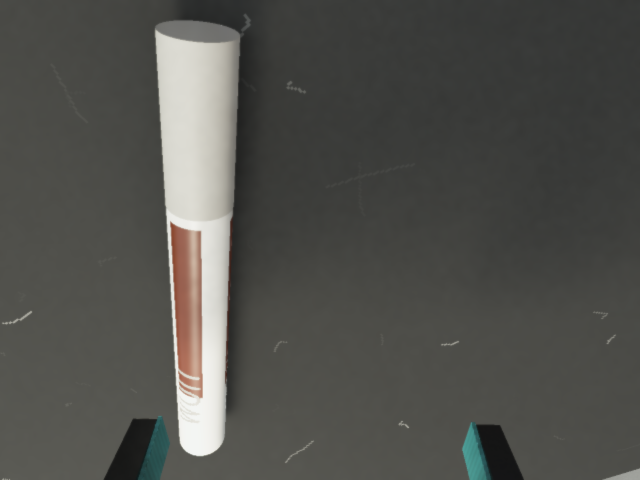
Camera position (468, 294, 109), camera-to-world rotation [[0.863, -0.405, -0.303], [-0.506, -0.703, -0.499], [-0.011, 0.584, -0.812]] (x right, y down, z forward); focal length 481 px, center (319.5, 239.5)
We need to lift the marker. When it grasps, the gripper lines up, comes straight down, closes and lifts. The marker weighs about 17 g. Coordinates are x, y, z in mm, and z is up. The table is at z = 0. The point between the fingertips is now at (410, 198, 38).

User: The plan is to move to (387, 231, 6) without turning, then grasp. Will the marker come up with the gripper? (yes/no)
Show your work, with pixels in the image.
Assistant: Open fingertips: (57, 296) and (324, 301)
Their height above the table: 6 mm
Way in: clear.
The fingers overlap it by 10 mm from their tips.
Width at the pads: 17 mm
Once gripped, the pads press on it head-on.
Weight: about 17 g
Center of mass: (201, 292), 4 mm horizontally from the middle of where it's gripped
The pads can hold that.
Answer: yes
